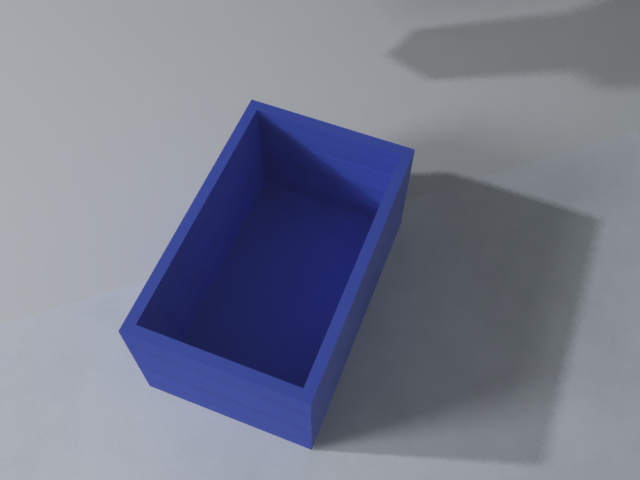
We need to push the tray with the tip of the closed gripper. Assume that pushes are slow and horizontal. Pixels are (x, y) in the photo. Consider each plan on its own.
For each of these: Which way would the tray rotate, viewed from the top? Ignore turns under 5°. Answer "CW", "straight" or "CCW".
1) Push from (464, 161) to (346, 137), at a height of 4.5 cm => CCW
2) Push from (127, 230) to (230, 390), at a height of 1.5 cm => CCW
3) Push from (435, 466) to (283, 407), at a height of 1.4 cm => CW
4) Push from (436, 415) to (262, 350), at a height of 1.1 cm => CW
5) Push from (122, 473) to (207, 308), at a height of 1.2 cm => CW
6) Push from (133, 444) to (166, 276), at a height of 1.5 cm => CW
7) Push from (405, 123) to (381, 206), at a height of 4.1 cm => CW
